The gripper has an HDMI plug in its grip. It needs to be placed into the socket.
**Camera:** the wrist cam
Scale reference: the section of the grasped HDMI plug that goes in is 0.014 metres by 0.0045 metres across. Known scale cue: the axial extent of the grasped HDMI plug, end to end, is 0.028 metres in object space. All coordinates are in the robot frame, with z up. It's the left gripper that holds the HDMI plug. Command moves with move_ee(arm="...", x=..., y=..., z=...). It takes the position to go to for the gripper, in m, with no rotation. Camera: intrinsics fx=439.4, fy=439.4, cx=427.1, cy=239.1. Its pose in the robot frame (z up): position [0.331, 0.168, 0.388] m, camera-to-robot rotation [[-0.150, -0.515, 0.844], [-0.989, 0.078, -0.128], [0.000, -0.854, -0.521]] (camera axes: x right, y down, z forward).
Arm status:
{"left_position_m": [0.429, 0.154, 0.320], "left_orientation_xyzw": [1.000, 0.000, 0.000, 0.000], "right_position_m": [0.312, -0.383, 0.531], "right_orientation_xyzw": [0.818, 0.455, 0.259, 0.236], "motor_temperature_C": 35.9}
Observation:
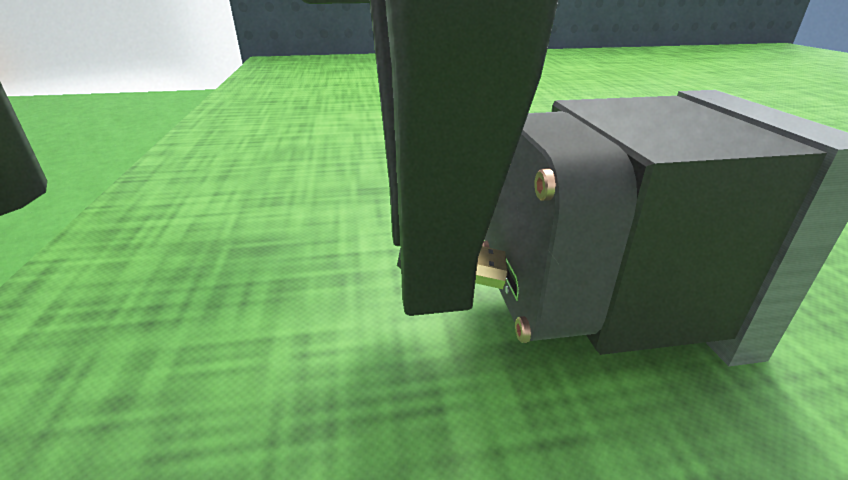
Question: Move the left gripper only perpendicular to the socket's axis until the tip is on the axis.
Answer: move_ee(arm="left", x=0.431, y=0.154, z=0.316)
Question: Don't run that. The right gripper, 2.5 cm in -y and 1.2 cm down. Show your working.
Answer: Now at [0.312, -0.383, 0.531]
Move by [0.000, -0.025, -0.012]
x: 0.312 + 0.000 = 0.312
y: -0.383 - 0.025 = -0.408
z: 0.531 - 0.012 = 0.519
Answer: move_ee(arm="right", x=0.312, y=-0.408, z=0.519)
